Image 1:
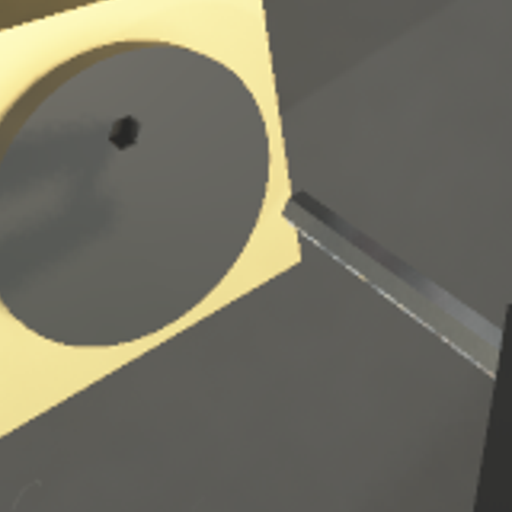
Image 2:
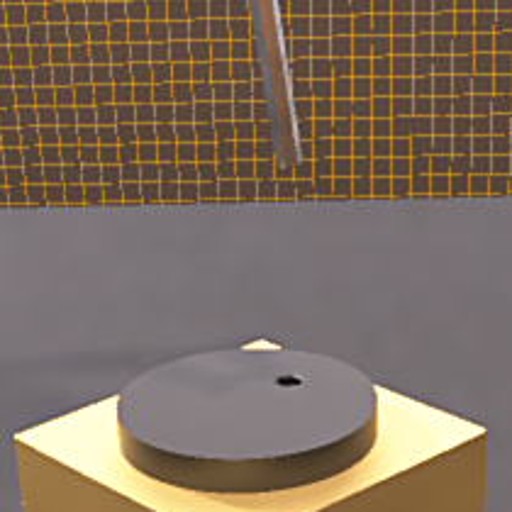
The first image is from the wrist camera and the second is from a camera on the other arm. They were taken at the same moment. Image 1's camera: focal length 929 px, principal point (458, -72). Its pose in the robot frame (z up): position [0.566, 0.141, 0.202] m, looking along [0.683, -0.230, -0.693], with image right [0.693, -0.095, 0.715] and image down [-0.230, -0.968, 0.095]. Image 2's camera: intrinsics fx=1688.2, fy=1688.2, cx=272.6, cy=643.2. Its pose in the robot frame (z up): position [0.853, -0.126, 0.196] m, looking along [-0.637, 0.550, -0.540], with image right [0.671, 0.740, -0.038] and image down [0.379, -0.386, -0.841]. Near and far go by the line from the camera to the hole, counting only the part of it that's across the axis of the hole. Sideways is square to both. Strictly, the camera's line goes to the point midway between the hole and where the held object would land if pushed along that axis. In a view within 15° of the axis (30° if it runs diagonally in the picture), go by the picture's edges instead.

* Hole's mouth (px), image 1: (126, 132)
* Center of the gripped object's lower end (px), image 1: (294, 206)
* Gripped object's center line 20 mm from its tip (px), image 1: (396, 280)
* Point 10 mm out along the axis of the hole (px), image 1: (155, 148)
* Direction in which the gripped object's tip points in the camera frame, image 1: [-0.73, -0.26, 0.63]
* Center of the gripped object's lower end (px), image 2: (290, 164)
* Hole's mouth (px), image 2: (289, 380)
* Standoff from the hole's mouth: 43.2 mm
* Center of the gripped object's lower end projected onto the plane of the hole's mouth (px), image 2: (297, 384)
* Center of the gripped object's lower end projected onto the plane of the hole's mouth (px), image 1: (140, 127)

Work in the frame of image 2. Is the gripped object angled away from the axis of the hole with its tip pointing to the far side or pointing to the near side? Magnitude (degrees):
7° to the far side

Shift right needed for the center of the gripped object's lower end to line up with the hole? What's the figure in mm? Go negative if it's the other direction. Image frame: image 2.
-1.6

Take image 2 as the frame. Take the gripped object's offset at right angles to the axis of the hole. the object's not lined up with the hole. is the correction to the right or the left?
to the left

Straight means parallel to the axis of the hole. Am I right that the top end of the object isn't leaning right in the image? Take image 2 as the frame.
Yes

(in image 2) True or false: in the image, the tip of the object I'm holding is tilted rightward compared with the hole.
True

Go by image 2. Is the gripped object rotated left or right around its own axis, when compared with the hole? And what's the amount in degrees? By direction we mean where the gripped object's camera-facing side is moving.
Unclear from this view: somewhere between 25° left and 5° right. I'd look again from closer, or from another side.
